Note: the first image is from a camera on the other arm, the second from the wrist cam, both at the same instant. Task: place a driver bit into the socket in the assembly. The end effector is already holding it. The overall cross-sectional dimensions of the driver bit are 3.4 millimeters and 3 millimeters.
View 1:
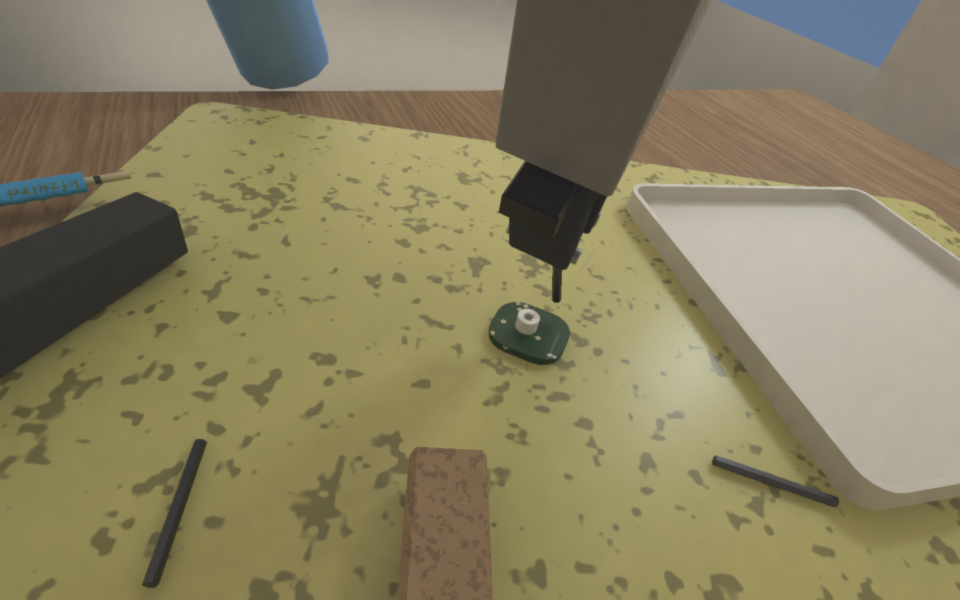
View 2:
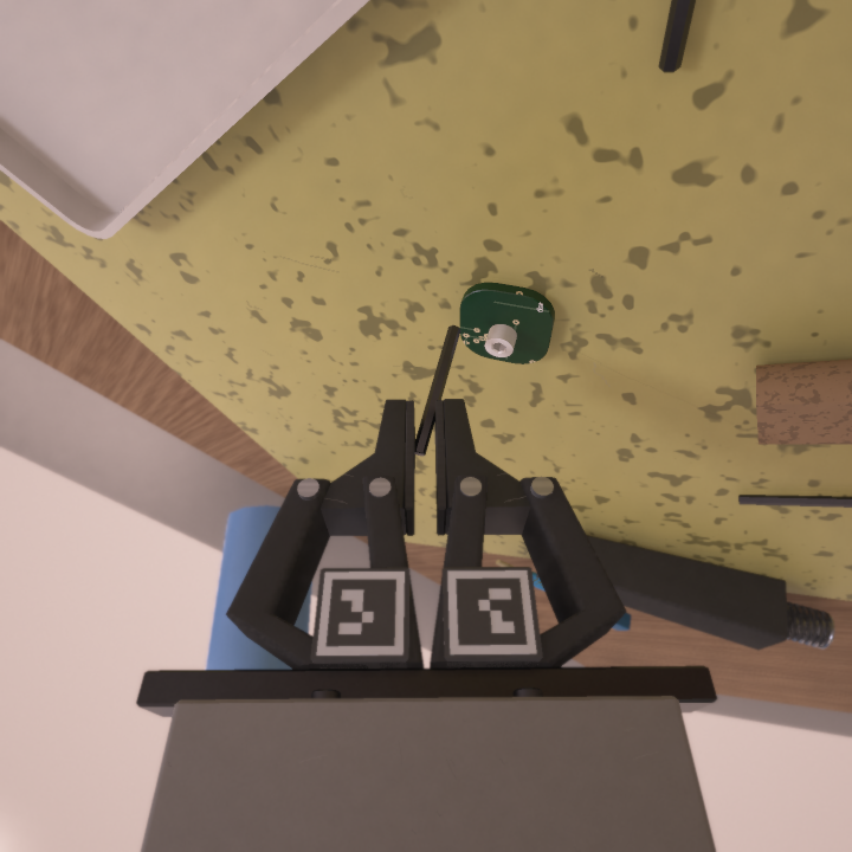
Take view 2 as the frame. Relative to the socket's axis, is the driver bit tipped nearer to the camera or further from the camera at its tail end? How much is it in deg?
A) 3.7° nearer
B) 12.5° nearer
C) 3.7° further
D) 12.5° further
D
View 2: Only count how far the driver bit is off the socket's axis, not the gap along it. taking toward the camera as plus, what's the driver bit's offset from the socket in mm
+4 mm
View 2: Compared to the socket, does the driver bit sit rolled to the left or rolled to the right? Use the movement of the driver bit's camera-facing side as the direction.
left
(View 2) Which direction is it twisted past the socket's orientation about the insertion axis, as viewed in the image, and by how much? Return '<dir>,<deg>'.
counterclockwise,14.8
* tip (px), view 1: [556, 300]
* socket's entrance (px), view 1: [529, 316]
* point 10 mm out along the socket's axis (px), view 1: [535, 295]
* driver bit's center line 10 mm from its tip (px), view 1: [557, 278]
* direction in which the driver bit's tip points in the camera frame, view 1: [0.06, 0.80, 0.60]
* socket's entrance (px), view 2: [498, 348]
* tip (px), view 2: [454, 327]
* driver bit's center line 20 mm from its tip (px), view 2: [435, 396]
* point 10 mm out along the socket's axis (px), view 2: [490, 376]
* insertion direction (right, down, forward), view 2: [0.29, -0.82, 0.49]
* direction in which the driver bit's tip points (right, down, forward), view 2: [0.27, -0.92, 0.29]
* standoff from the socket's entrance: 1 mm
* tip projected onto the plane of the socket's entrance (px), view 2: [456, 323]
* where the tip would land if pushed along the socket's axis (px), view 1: [555, 303]
